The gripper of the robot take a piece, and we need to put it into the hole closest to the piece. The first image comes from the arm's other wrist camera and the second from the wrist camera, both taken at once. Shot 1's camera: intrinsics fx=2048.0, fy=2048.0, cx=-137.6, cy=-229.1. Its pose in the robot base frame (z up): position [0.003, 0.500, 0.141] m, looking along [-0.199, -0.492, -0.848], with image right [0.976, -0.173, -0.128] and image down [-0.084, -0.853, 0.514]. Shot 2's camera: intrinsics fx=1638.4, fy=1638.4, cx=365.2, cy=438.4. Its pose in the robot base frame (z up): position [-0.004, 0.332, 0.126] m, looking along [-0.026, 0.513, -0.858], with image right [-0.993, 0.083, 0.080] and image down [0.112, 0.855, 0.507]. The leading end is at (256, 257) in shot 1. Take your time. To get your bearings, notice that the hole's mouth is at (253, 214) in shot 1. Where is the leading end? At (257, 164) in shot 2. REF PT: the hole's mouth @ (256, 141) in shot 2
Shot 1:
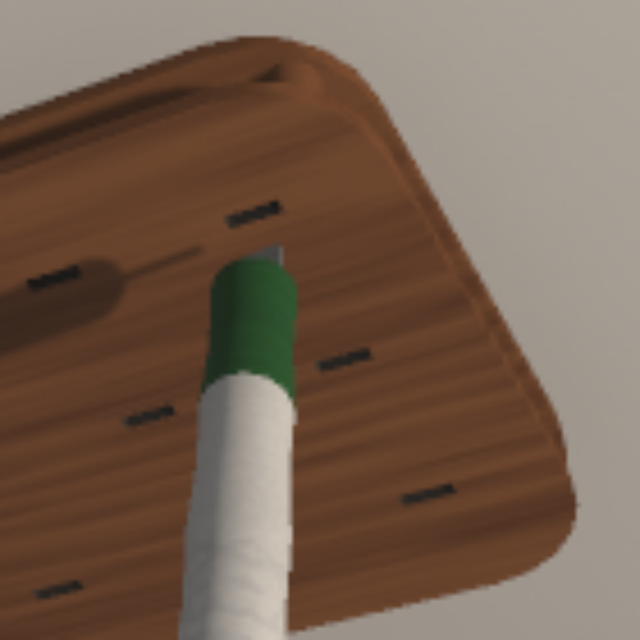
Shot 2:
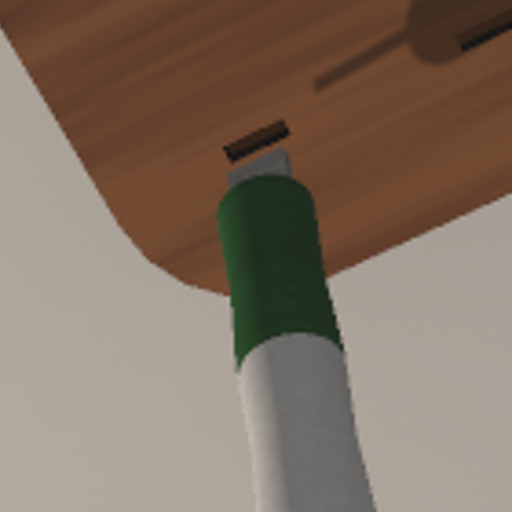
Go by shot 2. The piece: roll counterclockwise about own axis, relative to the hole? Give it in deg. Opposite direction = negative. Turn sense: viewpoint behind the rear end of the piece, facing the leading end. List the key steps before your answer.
Across its leading end, its midline runs from (230, 178) to (285, 149)
Matched to the hole, that would run from (229, 177) to (286, 151)
So it's rolled about 3° counterclockwise
=> 3
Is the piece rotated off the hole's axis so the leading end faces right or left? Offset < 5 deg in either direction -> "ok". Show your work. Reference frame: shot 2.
Leading end at (257, 164)
30 mm back along its center line: (306, 457)
If it were straight, that would be at (270, 355)
The difference has a component of 30.5 px right
At about 17.15 px/mm, that's 30.5 / 17.15 = 1.8 mm
Its rear end leans asin(1.8 / 30) = 3° that way, so its leading end points left
=> ok
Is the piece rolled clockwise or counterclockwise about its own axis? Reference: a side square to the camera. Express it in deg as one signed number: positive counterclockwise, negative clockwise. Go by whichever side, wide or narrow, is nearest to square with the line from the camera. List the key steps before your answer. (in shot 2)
Across its leading end, its midline runs from (230, 178) to (285, 149)
Square to the camera, that would run from (226, 169) to (289, 159)
So it's rolled about 22° counterclockwise
=> 22
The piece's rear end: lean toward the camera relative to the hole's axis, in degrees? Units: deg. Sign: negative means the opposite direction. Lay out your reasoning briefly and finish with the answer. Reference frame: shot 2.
Leading end at (257, 164)
30 mm back along its center line: (306, 457)
If it were straight, that would be at (270, 355)
The difference has a component of 112.2 px away from the camera
At about 14.92 px/mm, that's 112.2 / 14.92 = 7.5 mm
Its rear end leans asin(7.5 / 30) = 14° that way, so its leading end points toward the camera
=> -14
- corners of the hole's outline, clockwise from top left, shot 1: (222, 217), (277, 199), (285, 211), (230, 229)
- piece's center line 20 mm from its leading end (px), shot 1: (247, 393)
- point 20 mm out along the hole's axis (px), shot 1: (262, 395)
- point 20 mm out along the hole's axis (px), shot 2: (264, 249)
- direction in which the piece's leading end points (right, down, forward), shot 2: [-0.14, -0.70, 0.70]
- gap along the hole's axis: 5.0 mm
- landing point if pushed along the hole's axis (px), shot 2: (256, 139)
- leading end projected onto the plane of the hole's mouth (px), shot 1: (254, 215)
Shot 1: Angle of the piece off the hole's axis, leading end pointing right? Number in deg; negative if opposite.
3
